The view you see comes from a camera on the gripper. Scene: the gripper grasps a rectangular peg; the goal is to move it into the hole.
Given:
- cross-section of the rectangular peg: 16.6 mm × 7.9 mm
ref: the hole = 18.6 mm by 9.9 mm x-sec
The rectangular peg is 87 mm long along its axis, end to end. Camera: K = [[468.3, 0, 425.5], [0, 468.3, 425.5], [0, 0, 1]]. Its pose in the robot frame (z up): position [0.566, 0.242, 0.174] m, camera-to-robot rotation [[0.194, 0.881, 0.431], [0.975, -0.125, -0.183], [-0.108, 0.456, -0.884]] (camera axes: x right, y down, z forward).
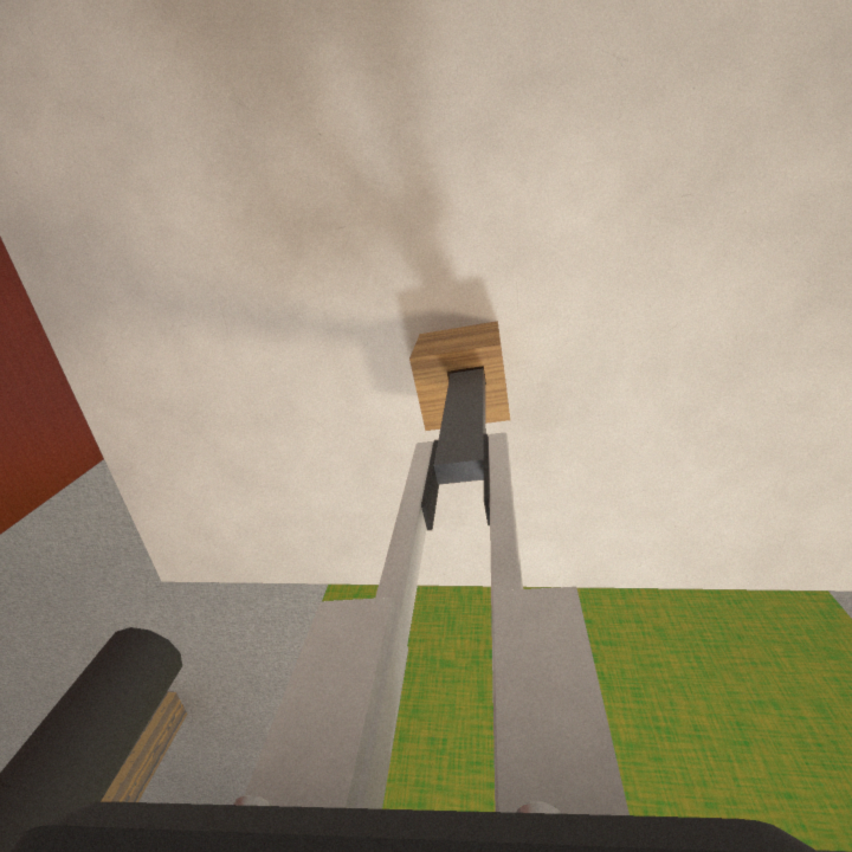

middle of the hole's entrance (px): (466, 377)
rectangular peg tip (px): (467, 378)
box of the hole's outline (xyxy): [446, 365, 486, 389]
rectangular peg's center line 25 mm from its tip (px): (466, 398)
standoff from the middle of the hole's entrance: 1.4 mm
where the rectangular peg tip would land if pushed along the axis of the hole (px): (468, 377)
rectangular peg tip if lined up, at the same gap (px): (466, 378)
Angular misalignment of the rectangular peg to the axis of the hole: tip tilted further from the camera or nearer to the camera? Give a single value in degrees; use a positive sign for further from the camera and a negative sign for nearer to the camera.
0
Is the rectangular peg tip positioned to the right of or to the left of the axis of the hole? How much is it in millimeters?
0.7 mm right
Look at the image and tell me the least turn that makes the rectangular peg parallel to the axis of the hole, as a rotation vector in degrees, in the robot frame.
[0, 0, 0]
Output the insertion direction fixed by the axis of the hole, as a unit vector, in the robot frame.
[0.00, 0.00, -1.00]
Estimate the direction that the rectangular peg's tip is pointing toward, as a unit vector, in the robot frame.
[0.00, 0.00, -1.00]
